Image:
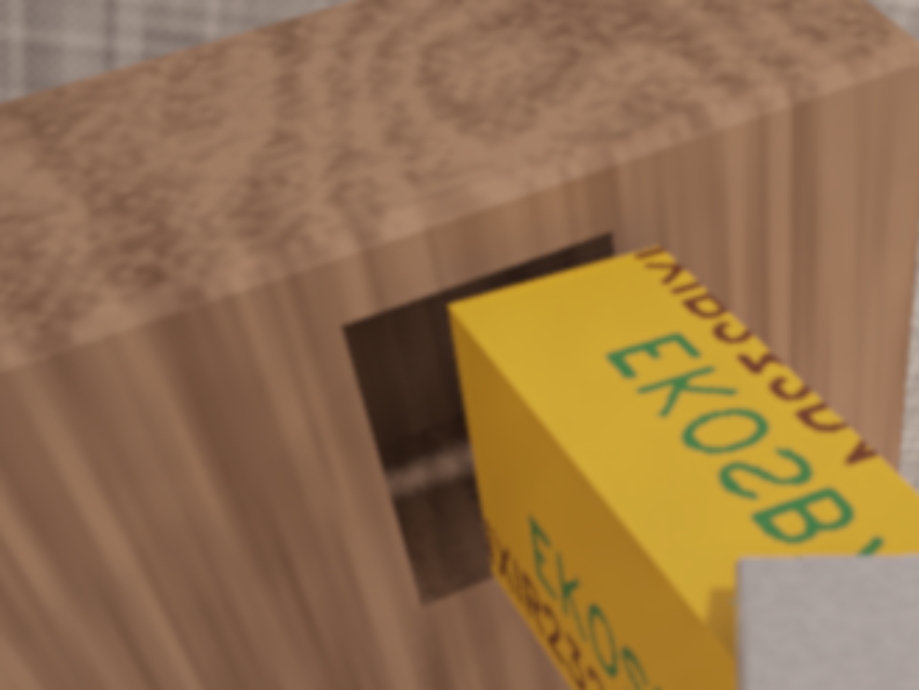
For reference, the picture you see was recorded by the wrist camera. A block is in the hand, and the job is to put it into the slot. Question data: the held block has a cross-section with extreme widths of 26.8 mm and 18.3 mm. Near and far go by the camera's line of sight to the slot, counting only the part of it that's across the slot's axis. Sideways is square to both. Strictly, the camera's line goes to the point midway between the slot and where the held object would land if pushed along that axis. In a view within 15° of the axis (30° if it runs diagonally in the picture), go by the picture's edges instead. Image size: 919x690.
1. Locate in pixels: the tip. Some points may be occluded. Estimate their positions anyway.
[570, 417]
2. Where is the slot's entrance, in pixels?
[509, 433]
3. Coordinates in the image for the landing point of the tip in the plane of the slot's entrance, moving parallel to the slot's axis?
[549, 389]
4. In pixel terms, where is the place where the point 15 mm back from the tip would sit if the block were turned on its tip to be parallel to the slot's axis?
[650, 524]
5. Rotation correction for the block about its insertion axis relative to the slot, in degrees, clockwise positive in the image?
-4
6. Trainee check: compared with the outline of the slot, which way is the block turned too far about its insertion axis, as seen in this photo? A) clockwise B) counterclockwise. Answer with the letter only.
A
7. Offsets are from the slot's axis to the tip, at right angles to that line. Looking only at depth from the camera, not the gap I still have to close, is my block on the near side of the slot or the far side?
It's on the near side.
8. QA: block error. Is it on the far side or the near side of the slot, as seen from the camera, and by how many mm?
Near side, 1 mm
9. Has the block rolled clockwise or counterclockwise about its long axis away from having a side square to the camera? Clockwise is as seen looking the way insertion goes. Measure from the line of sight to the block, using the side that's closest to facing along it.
Clockwise
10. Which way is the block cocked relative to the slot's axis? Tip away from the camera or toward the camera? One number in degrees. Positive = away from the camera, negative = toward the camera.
5
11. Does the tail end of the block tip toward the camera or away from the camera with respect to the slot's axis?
Toward
